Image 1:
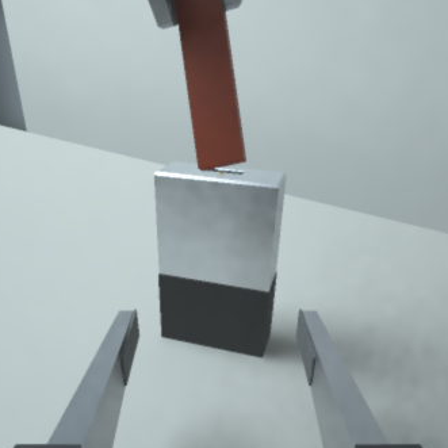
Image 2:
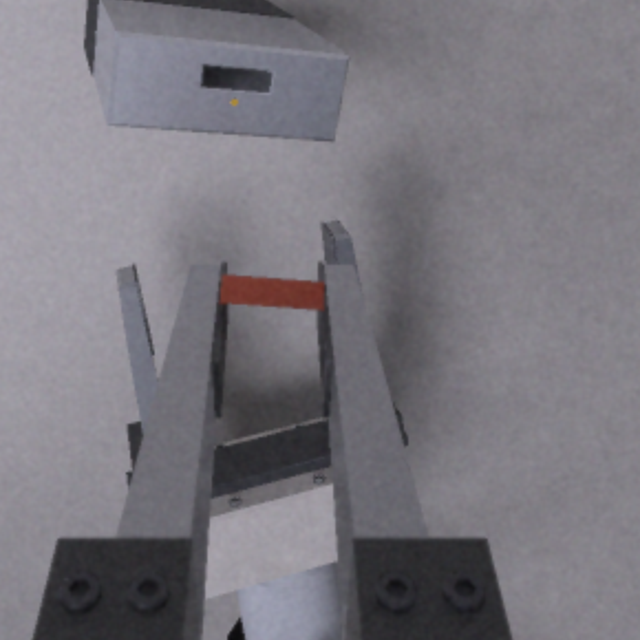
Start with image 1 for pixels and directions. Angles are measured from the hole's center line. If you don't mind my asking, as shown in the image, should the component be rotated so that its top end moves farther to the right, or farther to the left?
Its top end should move 9.7° farther to the right.
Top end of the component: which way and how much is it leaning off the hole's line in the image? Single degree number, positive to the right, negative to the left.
-9.7°
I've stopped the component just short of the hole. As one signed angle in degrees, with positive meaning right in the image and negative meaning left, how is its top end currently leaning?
-9.7°
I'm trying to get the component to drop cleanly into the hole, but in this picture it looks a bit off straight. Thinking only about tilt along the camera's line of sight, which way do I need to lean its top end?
Toward the camera
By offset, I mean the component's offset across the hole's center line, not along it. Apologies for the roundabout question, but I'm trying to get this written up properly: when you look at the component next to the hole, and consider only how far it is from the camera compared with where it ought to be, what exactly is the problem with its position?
It's too close to the camera
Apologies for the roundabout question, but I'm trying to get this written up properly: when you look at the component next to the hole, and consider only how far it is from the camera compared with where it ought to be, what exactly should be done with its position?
Move it farther from the camera
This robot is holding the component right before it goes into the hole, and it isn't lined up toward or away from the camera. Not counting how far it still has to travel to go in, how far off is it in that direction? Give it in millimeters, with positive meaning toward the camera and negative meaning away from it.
+57.2 mm
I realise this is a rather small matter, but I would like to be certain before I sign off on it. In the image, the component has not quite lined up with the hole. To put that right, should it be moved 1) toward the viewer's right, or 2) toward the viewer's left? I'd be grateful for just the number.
1
